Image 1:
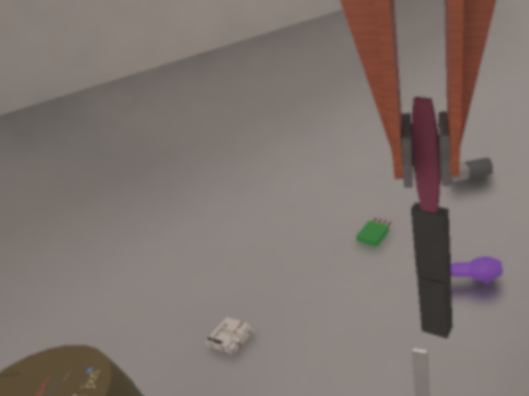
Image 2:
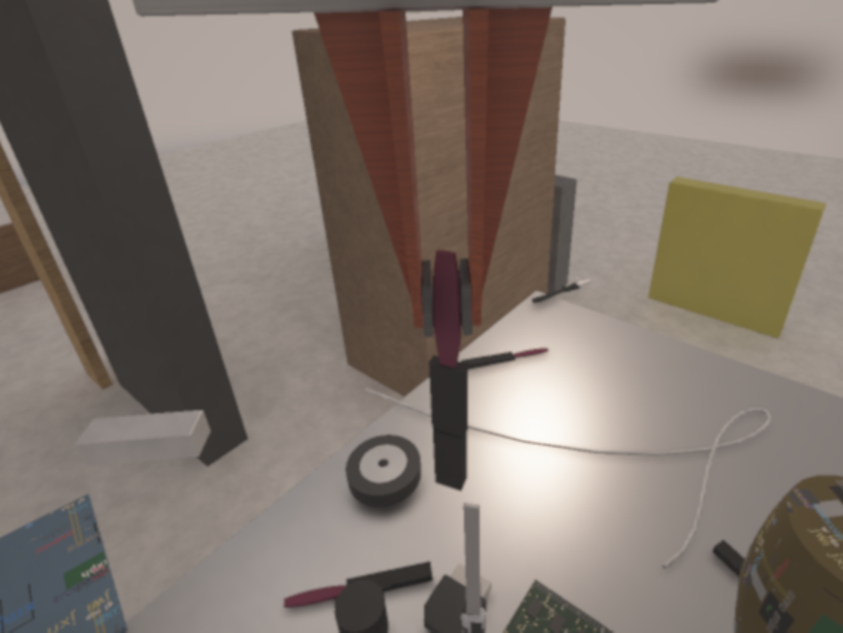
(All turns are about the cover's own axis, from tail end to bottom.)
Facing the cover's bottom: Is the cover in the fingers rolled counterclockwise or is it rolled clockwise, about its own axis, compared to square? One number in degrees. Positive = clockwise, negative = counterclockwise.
-24

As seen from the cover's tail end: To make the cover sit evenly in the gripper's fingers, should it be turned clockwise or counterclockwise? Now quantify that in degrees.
24° counterclockwise

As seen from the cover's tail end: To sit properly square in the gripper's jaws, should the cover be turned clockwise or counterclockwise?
counterclockwise

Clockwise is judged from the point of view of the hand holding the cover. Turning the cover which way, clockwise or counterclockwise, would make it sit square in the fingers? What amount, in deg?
24° counterclockwise
